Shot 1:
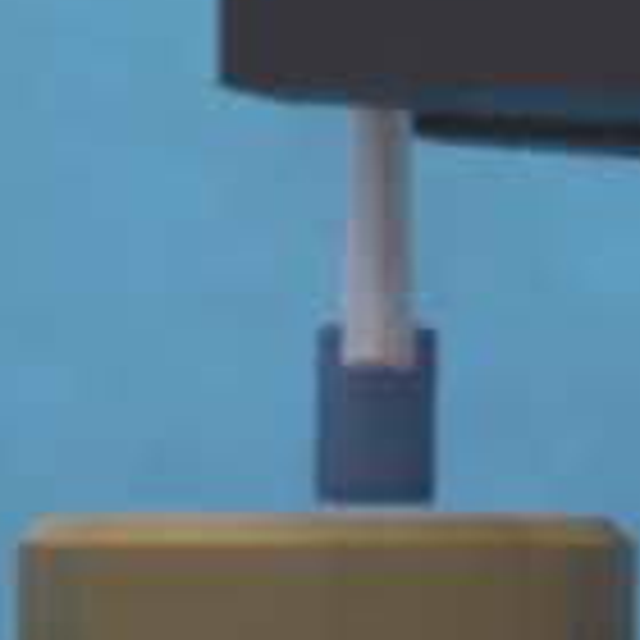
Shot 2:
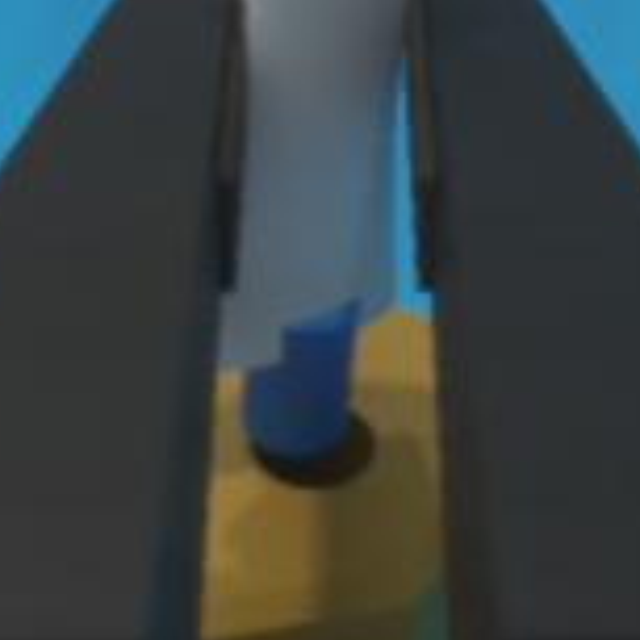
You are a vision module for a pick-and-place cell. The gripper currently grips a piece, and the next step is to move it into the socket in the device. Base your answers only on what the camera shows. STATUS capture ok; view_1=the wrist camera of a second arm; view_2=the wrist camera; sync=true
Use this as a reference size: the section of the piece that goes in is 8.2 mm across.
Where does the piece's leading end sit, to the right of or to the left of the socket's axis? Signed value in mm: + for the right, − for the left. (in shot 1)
-2.2
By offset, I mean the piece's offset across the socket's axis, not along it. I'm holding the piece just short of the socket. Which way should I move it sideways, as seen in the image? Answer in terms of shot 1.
Right.
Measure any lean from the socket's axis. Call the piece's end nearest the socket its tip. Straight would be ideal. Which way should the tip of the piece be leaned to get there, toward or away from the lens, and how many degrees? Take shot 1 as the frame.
Away from the lens, 3.5°
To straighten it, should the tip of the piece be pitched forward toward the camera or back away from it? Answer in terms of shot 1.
The tip should be pitched back away from the camera.
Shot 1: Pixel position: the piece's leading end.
[374, 501]
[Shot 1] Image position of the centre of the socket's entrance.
[407, 516]
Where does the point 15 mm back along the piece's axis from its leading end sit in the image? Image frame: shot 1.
[378, 278]
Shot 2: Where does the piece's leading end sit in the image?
[293, 418]
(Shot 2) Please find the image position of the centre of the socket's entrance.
[314, 444]
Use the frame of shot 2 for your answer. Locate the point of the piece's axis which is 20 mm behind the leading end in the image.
[313, 195]
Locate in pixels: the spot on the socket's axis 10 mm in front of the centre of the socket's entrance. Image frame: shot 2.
[315, 337]
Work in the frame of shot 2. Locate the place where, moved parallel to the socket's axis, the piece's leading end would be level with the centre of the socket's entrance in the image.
[293, 428]
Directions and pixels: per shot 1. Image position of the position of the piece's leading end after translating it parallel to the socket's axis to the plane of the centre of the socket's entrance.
[374, 516]
